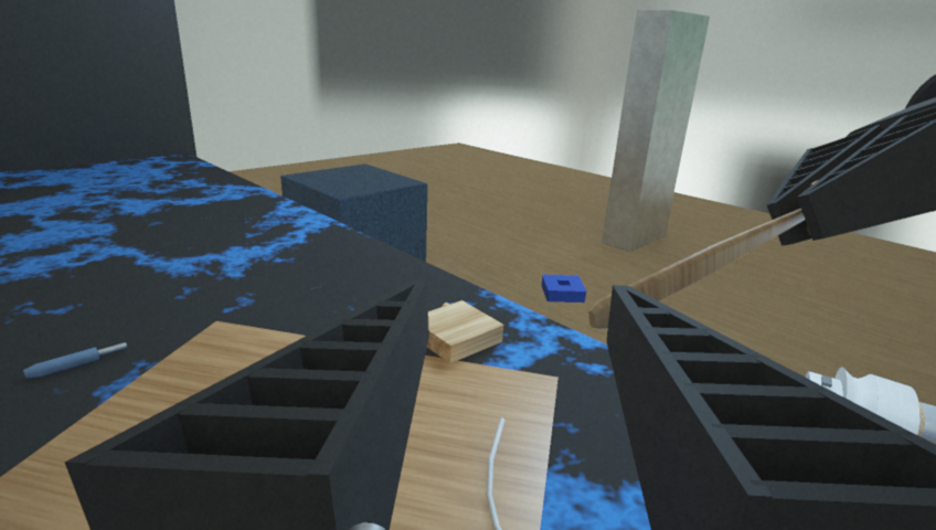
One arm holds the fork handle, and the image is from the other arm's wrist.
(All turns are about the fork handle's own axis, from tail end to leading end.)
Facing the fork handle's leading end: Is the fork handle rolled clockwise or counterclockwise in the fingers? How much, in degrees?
Clockwise, 23 degrees
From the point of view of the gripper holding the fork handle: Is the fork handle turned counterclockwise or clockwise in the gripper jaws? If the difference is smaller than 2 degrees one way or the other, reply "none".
Counterclockwise
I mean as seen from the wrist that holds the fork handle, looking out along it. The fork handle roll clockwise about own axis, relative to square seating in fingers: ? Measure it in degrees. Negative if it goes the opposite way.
-23
